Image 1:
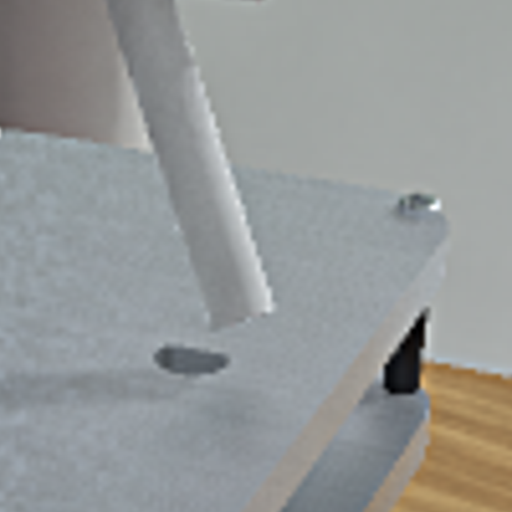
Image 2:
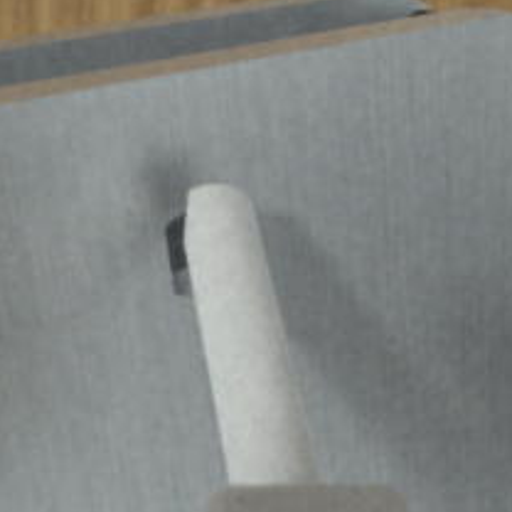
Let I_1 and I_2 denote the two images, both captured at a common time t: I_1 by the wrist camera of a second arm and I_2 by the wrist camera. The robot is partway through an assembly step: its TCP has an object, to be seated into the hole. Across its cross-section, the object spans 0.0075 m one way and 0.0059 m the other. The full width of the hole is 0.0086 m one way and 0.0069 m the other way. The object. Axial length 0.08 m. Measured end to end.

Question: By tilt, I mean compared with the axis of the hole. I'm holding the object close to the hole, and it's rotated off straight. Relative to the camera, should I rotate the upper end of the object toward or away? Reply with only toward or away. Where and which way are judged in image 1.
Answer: toward
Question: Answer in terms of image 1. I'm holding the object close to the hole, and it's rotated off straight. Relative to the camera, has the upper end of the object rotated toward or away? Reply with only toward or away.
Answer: away
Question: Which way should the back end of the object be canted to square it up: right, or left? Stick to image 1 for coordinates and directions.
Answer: It should be canted right.
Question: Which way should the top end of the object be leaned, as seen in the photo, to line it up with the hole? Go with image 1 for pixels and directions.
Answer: Right
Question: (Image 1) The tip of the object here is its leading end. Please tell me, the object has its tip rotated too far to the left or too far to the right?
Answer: Too far to the right.
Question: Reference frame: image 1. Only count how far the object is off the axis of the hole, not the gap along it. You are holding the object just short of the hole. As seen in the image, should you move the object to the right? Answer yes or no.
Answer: No
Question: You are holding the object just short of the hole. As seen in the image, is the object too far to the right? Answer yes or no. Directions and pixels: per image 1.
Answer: Yes
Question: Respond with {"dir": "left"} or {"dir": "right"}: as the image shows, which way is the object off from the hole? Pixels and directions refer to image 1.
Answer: {"dir": "right"}
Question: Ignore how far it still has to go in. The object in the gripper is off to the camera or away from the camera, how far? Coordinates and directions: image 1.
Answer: To the camera, 1.7 mm.
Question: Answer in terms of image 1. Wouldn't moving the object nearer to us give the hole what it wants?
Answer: No
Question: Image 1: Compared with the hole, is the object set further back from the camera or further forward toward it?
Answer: Further forward
